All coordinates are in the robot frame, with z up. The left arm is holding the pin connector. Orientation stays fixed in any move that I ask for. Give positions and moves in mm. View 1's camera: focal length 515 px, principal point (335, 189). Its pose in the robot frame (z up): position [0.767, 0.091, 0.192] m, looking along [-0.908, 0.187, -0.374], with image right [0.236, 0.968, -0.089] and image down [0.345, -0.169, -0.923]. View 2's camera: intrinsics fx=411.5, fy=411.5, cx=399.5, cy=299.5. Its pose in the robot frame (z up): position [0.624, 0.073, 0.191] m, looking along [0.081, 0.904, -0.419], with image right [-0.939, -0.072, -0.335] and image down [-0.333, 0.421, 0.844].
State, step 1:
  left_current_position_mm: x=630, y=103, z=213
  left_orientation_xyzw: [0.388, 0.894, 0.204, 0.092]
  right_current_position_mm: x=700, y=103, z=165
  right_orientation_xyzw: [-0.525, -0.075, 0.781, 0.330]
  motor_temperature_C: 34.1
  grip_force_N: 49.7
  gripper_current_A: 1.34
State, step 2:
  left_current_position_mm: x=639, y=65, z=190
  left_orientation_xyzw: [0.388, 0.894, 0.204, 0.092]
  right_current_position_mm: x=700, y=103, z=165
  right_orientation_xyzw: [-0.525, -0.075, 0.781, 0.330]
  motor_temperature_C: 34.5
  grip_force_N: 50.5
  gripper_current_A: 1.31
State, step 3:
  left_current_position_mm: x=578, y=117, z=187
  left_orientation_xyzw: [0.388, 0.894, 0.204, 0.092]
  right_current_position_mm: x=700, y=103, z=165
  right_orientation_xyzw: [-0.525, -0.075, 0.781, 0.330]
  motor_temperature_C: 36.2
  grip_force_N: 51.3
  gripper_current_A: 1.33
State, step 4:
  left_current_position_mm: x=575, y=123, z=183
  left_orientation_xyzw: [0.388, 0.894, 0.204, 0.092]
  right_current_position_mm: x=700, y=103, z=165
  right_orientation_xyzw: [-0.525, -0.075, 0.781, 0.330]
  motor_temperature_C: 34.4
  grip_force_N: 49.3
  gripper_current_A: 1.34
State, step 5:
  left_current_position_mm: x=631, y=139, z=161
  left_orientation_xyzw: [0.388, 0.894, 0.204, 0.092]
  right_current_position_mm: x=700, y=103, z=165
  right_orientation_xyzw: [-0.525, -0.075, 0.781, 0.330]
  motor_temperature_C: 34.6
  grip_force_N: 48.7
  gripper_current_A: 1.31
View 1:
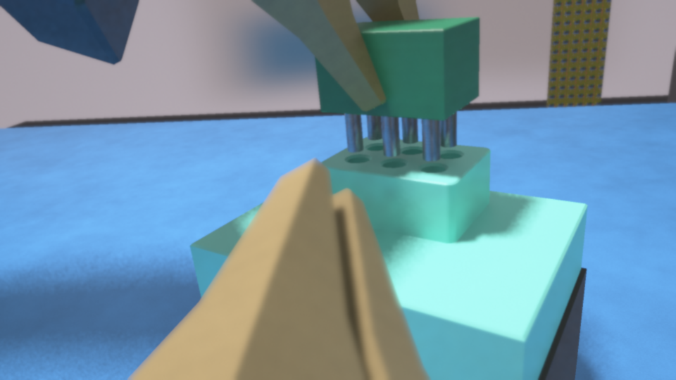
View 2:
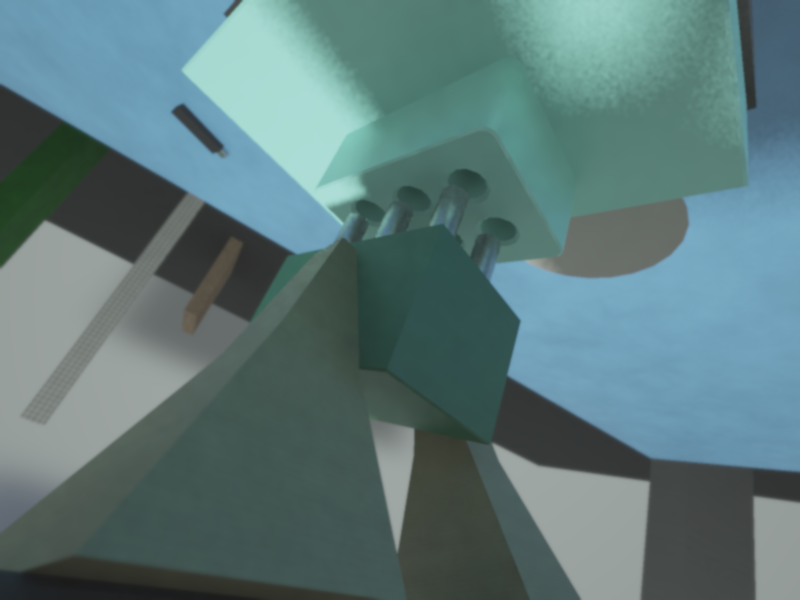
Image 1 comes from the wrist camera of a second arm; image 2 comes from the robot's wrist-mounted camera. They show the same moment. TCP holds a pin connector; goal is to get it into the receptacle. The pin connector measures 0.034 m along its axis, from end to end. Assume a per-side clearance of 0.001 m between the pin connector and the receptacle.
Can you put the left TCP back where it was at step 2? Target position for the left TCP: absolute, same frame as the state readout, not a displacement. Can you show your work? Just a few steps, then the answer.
Now at x=631, y=139, z=161
Move by x=8, y=-74, z=29
x: 631 + 8 = 639
y: 139 - 74 = 65
z: 161 + 29 = 190
=> x=639, y=65, z=190
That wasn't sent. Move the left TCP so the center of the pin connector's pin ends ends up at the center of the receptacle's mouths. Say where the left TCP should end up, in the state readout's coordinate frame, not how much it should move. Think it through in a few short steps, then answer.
Now at x=631, y=139, z=161
Move by x=-1, y=1, z=-3
x: 631 - 1 = 630
y: 139 + 1 = 140
z: 161 - 3 = 158
=> x=630, y=140, z=158
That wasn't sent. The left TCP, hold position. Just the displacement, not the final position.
x=0, y=0, z=0
